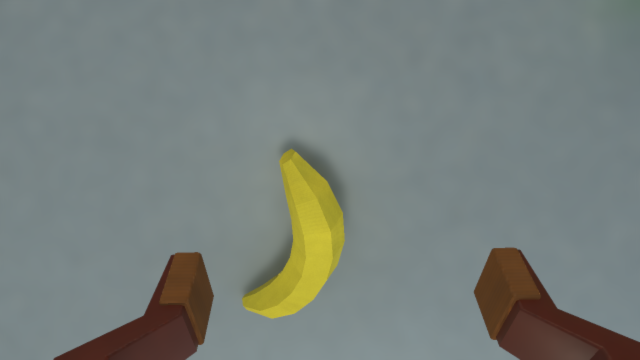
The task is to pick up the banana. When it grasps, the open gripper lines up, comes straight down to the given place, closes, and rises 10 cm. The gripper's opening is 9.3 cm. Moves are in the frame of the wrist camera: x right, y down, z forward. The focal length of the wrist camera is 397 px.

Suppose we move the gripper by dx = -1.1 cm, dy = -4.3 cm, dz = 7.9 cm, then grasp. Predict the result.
The fingers miss it, and close on air.

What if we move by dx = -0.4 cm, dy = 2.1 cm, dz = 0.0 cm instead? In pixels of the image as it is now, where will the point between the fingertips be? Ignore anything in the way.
[333, 335]

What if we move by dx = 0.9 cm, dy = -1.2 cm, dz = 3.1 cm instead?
[361, 228]
